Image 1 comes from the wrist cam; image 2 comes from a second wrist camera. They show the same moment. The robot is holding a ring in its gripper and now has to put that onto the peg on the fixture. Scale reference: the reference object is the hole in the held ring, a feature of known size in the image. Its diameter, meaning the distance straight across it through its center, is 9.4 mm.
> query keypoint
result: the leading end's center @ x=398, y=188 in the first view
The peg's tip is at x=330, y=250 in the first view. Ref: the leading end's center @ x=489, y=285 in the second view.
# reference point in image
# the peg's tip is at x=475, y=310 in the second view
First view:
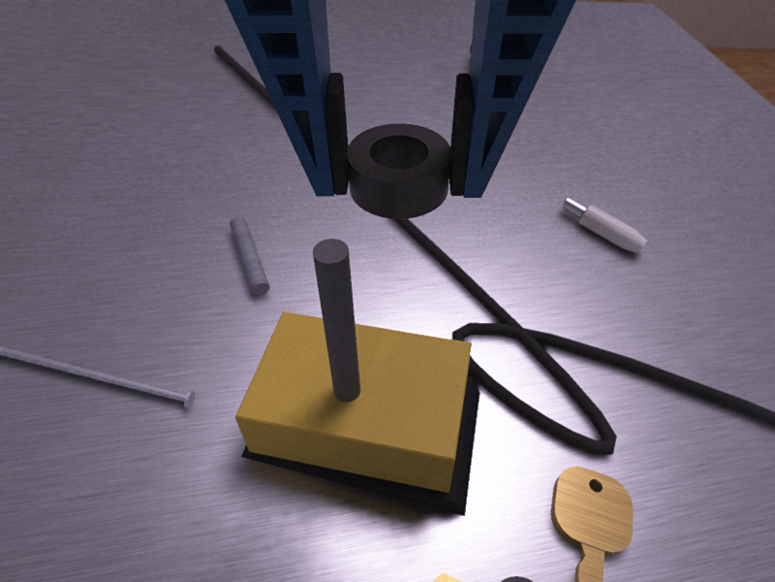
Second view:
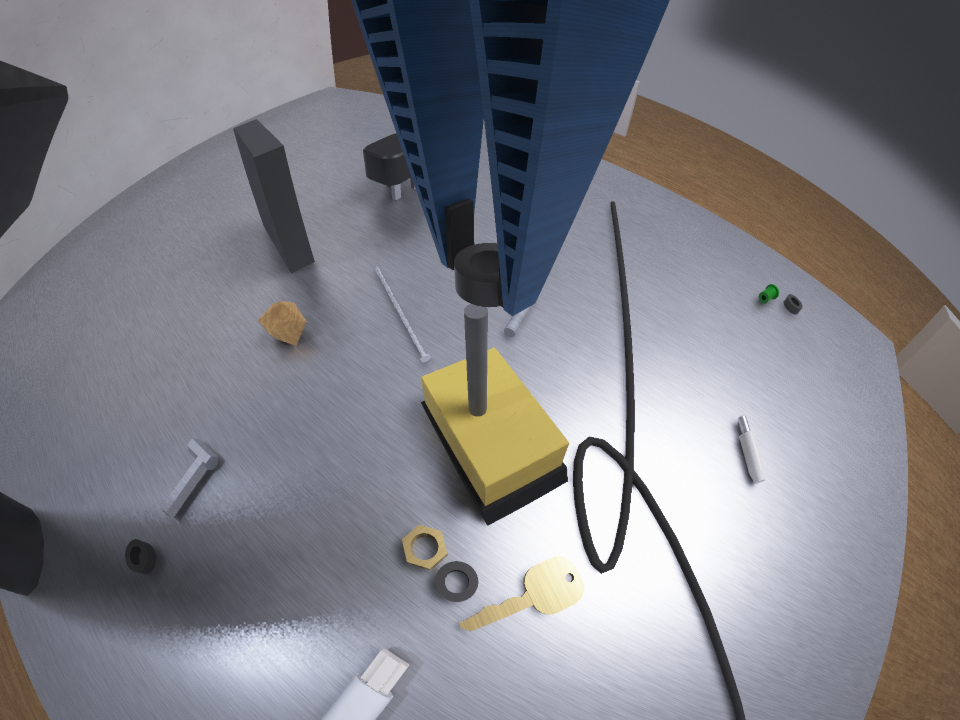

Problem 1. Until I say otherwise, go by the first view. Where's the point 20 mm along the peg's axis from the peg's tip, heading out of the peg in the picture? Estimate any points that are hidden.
x=321, y=169
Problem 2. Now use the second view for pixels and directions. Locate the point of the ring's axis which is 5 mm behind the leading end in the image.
x=489, y=269
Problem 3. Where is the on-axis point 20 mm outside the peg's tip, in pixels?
x=474, y=255
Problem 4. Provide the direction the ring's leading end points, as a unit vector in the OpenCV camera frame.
[0.01, 0.68, 0.74]
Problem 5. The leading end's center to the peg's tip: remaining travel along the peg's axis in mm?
21 mm
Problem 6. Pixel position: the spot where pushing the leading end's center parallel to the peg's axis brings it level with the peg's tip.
x=488, y=346
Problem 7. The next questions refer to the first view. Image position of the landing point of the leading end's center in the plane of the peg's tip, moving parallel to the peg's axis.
x=398, y=275
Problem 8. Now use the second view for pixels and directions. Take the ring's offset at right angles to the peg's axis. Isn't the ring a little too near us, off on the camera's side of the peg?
Yes
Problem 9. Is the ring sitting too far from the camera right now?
No
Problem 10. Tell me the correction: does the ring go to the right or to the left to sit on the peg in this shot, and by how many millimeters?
To the left, 4 millimeters
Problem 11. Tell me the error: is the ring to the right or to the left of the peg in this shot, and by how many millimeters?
To the right, 4 millimeters
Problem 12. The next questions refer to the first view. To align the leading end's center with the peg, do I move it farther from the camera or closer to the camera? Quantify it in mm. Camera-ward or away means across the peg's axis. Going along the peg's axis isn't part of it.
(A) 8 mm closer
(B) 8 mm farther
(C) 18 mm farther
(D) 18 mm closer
B
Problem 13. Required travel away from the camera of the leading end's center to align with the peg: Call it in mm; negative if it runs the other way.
8
